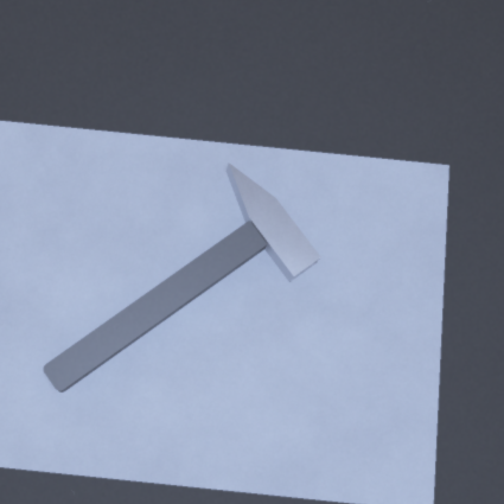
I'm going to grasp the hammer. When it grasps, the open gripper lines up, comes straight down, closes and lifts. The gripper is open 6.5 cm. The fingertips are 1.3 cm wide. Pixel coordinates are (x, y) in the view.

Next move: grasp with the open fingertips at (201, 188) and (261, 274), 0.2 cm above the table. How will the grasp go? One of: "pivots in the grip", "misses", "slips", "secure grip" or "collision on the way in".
secure grip
